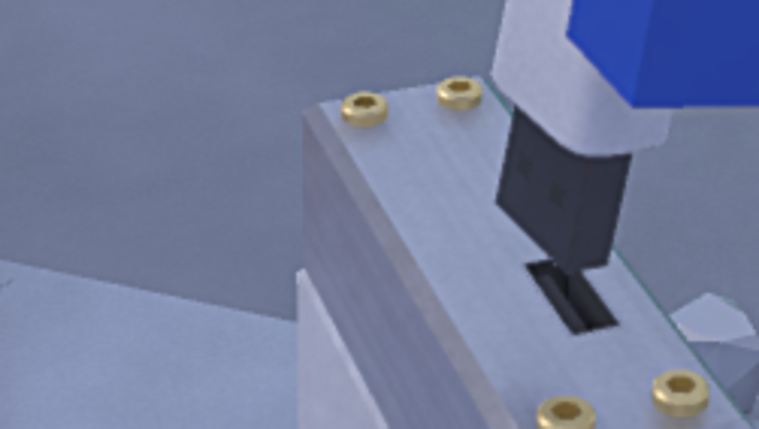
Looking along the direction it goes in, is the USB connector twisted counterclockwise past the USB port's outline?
Yes.

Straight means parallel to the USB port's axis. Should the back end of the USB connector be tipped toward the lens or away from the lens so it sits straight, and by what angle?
Toward the lens, 3.1°

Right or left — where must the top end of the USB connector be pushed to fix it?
It must be pushed to the left.

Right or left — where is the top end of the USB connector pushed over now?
It is pushed over to the right.

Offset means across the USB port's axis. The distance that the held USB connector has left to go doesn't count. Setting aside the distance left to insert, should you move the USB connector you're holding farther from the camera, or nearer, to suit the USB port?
Farther

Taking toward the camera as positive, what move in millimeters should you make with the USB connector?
-7.3 mm

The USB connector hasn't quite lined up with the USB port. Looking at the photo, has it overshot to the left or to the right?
It has overshot to the left.

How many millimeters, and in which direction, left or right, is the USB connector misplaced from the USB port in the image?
2.0 mm, left

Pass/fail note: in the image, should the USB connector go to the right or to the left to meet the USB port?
To the right
